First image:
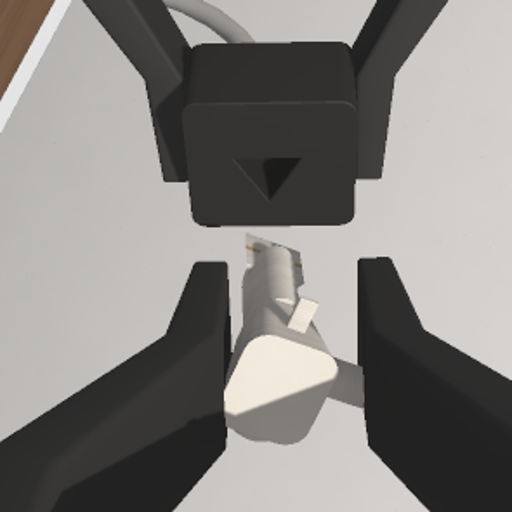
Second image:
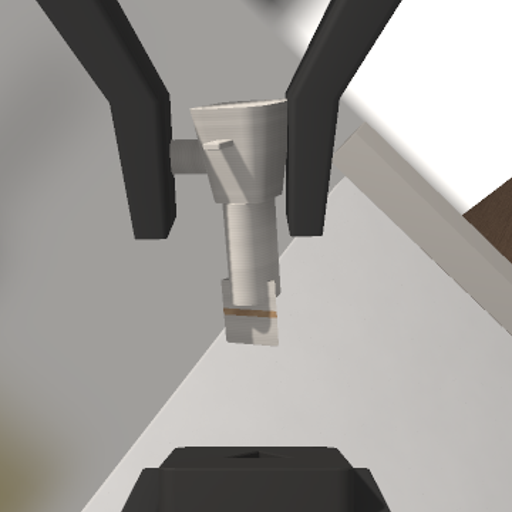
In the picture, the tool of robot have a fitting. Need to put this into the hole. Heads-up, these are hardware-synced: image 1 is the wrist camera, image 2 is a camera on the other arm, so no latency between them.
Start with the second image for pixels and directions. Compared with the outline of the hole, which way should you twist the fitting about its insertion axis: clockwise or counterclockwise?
Twist it counterclockwise.
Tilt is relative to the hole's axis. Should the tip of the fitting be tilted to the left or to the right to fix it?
The tip should be tilted to the left.
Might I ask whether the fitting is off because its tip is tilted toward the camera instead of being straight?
No
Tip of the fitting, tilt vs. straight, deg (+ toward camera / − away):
-19°
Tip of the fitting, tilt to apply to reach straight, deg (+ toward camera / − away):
19°
